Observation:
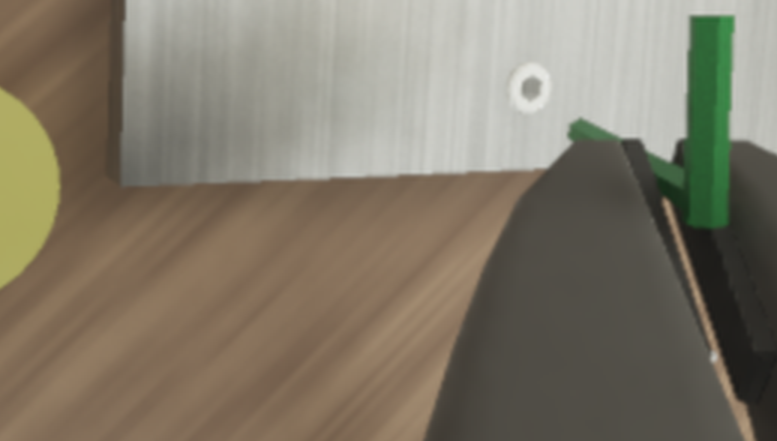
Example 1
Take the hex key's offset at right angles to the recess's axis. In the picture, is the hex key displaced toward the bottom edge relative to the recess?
Yes

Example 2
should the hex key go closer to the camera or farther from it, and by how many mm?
farther from the camera, 6.0 mm

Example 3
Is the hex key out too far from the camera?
No

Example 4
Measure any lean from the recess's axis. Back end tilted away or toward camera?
toward

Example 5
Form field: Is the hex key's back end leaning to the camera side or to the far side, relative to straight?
The back end leans 25° to the camera side.

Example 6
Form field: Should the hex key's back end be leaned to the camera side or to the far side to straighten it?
The back end should be leaned 25° to the far side.
